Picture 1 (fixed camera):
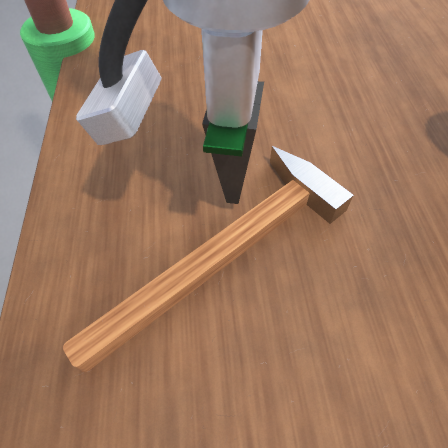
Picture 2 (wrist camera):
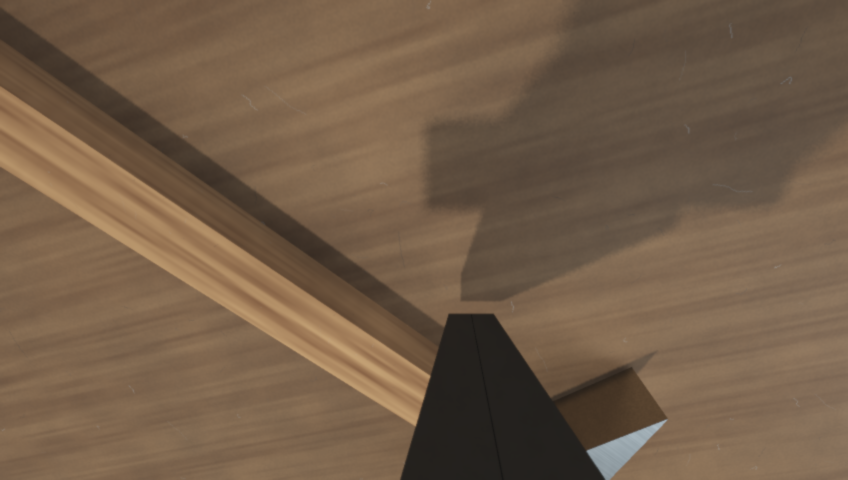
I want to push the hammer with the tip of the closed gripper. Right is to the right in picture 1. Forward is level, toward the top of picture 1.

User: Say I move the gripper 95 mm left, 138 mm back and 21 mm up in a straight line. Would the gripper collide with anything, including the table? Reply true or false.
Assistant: false
